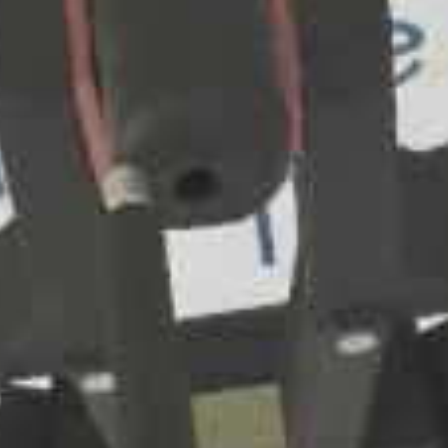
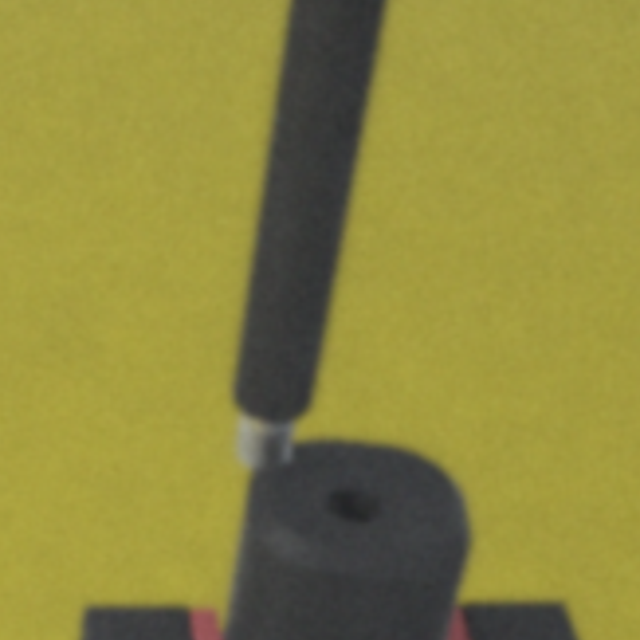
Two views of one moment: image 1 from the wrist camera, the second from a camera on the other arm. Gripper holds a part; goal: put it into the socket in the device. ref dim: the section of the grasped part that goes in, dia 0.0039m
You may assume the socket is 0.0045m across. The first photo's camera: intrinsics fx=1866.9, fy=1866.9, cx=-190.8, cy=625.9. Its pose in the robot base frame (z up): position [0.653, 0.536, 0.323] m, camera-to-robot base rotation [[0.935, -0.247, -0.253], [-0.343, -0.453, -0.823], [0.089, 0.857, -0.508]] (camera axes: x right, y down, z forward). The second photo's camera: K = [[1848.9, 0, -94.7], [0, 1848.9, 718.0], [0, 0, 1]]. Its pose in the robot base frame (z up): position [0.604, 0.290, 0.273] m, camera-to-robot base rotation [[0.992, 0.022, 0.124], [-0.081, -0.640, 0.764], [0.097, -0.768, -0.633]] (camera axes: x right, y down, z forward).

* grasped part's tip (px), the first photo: (125, 178)
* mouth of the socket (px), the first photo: (196, 185)
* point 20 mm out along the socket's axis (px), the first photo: (224, 357)
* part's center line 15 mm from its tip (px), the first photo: (140, 317)
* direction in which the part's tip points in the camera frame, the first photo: [-0.02, -0.91, 0.41]
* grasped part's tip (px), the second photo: (262, 454)
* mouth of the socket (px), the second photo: (354, 505)
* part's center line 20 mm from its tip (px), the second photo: (303, 209)
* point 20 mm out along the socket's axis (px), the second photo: (408, 247)
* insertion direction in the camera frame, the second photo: [-0.02, 0.77, 0.63]
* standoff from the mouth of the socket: 1.4 mm
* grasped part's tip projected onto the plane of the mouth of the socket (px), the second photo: (260, 471)
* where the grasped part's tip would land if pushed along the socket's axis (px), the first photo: (123, 166)
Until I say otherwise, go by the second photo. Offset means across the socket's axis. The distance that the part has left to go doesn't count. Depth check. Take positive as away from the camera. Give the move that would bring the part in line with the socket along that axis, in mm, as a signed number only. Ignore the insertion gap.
-2.6
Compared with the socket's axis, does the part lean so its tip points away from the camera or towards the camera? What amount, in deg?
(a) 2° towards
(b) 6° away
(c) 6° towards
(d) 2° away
b
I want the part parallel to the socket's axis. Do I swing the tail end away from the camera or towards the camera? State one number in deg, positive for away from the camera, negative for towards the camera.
6
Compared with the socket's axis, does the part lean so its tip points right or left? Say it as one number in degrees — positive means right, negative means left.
0
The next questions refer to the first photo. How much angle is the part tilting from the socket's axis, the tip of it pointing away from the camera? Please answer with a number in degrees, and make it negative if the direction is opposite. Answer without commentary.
-5
